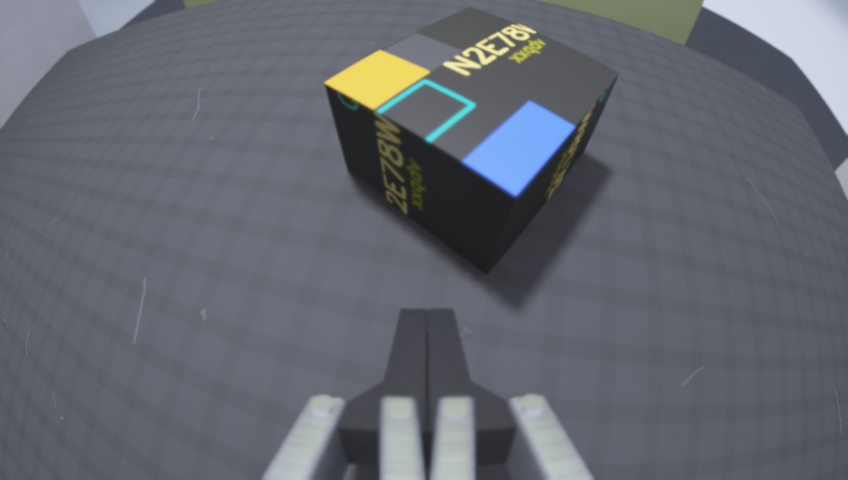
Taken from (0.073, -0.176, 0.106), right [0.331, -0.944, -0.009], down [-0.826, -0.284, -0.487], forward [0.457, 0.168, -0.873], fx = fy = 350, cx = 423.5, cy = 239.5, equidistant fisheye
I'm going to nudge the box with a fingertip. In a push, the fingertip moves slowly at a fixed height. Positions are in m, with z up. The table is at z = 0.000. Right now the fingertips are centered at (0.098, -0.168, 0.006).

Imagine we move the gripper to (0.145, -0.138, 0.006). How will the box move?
It slides, and turns clockwise by about 15° (seen from above).

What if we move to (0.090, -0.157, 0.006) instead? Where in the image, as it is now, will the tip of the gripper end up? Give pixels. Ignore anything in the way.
(385, 340)

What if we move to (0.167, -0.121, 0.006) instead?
(376, 132)
